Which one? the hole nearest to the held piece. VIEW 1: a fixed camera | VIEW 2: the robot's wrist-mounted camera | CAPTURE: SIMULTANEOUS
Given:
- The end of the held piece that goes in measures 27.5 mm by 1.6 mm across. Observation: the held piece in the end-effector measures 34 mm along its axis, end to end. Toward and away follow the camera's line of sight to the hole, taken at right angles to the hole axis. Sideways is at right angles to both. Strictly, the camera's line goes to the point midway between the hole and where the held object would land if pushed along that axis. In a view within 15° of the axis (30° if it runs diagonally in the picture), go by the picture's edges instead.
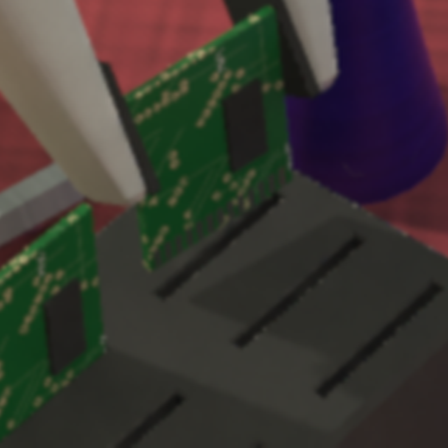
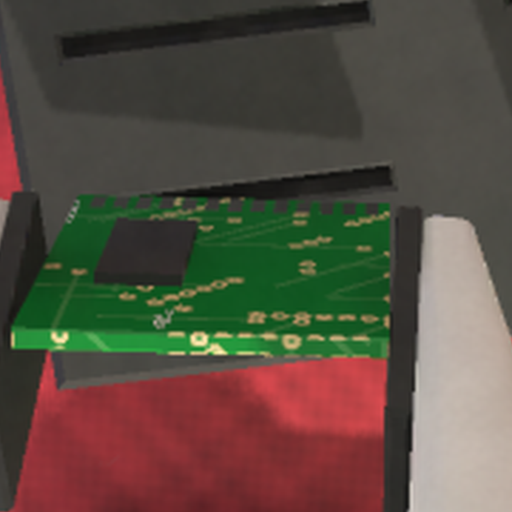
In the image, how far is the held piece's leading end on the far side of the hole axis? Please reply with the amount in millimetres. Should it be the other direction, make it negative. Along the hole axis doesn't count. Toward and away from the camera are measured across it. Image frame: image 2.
0.0
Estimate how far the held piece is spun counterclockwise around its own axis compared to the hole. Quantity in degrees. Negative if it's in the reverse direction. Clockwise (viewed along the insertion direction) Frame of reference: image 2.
-9
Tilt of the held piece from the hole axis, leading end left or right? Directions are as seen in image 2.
left
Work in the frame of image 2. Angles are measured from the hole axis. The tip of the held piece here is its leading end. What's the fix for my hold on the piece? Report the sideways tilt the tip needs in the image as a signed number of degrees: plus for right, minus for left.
2°
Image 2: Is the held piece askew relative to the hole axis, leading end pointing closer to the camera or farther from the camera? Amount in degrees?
closer, 1°
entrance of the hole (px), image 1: (220, 243)
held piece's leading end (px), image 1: (219, 223)
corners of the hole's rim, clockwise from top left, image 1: (154, 293), (275, 189), (285, 195), (164, 299)
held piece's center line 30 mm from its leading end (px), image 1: (201, 75)
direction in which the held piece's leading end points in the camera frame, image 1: [0.11, 0.79, 0.60]
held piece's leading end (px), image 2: (234, 206)
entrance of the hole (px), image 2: (239, 194)
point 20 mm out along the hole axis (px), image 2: (214, 259)
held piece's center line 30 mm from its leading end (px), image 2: (205, 323)
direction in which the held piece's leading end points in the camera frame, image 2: [-0.02, -0.24, 0.97]
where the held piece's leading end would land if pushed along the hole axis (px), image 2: (239, 195)
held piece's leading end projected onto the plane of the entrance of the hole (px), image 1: (220, 243)
